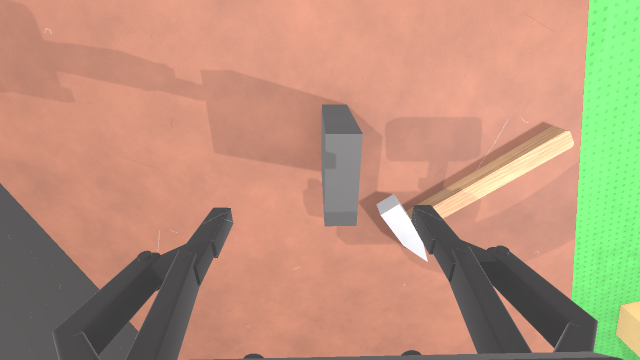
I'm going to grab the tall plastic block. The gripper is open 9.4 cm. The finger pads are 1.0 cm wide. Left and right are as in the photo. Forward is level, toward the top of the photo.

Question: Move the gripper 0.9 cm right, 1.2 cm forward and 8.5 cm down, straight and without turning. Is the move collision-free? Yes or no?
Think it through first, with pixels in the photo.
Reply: Path of the gripper's tip: (322, 214) to (331, 142)
Height above the table: 13.9 cm to 5.4 cm
Nothing is in the way.
Answer: Yes
